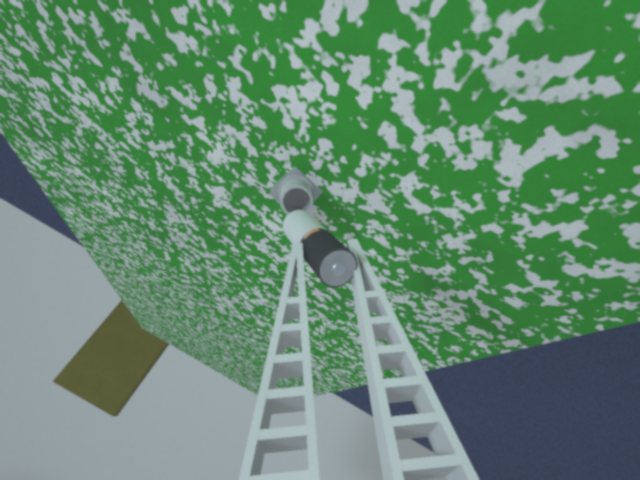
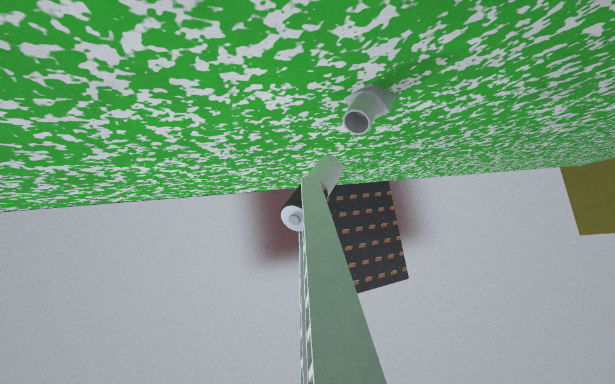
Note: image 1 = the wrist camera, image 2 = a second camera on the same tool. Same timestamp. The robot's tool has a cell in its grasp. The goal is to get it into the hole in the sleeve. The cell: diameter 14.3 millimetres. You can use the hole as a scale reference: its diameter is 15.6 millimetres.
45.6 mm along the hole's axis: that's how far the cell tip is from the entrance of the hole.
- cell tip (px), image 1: [298, 225]
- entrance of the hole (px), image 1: [296, 201]
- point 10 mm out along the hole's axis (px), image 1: [297, 206]
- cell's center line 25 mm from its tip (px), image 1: [315, 243]
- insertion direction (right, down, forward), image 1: [-0.08, -0.34, 0.94]
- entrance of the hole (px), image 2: [356, 122]
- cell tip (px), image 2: [330, 167]
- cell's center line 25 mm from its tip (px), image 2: [315, 189]
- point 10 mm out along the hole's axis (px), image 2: [351, 131]
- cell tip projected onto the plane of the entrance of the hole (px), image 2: [356, 122]
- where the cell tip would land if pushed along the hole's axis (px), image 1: [296, 201]
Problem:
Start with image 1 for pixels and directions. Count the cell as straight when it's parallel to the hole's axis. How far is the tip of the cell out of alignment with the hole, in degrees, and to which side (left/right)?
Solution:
14 degrees, left
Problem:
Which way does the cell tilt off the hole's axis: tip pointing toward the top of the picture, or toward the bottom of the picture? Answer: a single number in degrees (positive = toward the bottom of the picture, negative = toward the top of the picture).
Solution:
0
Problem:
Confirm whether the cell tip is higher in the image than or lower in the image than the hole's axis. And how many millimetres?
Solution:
higher, 0.2 mm
